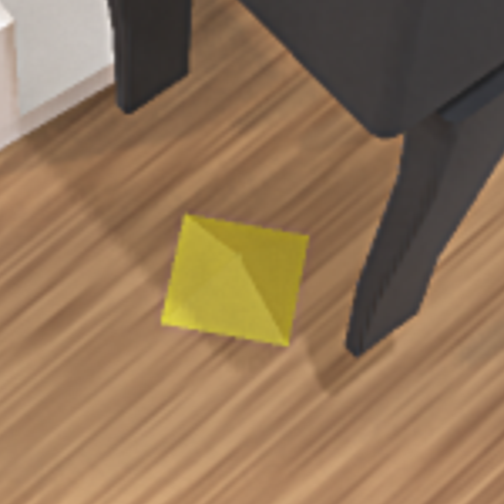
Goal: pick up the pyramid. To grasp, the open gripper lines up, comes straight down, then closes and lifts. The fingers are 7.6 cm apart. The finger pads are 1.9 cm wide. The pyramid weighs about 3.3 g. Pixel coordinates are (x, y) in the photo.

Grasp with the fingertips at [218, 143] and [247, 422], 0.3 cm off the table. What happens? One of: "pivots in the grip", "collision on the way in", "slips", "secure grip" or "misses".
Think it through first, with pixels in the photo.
Way in: clear.
The fingers overlap it by 0.8 cm from their tips.
They meet a corner or a slope.
That's too steep for friction to hold.
Answer: slips
